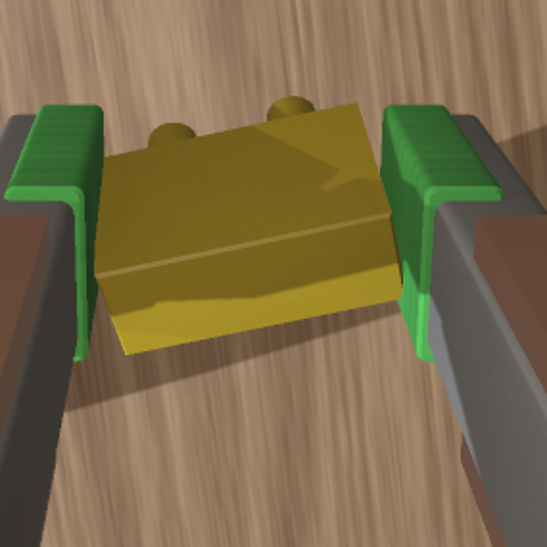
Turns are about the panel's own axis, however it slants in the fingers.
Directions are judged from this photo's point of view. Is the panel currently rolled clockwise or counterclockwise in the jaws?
counterclockwise

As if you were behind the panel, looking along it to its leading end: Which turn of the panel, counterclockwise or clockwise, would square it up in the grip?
clockwise
